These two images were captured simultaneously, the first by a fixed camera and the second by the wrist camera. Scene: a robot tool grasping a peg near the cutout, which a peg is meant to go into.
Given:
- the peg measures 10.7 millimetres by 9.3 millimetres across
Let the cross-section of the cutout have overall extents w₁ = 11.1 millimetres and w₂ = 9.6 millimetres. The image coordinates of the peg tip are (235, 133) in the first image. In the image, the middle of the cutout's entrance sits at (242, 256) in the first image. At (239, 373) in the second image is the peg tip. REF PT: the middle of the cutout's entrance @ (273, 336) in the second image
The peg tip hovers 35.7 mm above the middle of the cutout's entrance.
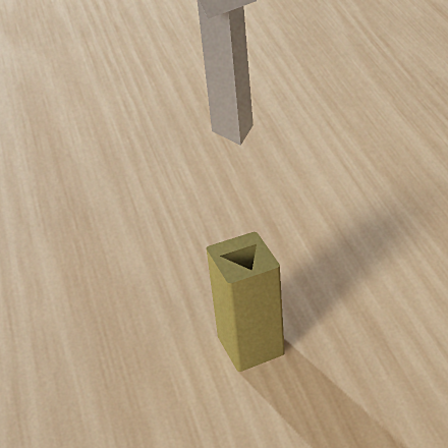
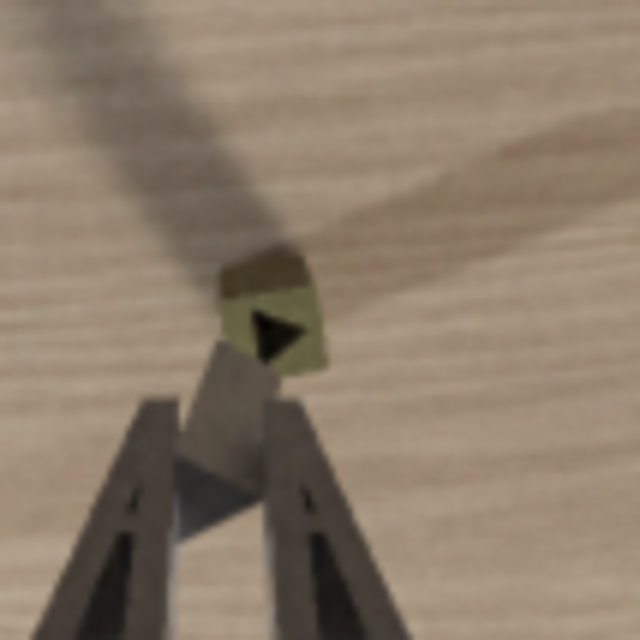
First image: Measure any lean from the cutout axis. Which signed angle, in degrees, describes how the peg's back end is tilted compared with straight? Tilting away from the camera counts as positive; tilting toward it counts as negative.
+4.4°
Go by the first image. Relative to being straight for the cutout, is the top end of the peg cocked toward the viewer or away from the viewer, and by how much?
Away from the viewer, 4.4°
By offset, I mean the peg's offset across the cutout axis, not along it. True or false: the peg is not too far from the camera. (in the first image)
False
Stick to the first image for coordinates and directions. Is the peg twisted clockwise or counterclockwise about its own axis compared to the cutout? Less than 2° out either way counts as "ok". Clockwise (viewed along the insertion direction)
clockwise
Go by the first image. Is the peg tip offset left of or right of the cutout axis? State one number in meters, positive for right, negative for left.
0.001
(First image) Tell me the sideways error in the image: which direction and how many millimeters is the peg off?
Right, 1 mm
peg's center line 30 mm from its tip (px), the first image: (224, 20)
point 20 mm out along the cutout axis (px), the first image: (237, 199)
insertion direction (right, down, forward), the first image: [-0.05, 0.76, 0.65]
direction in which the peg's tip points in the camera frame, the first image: [-0.03, 0.80, 0.59]
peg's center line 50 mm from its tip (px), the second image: (209, 477)
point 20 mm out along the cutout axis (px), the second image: (278, 362)
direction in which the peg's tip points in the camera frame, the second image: [0.08, 0.02, 1.00]
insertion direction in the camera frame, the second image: [0.00, 0.01, 1.00]
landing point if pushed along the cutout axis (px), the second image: (236, 324)
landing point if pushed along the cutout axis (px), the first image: (245, 240)
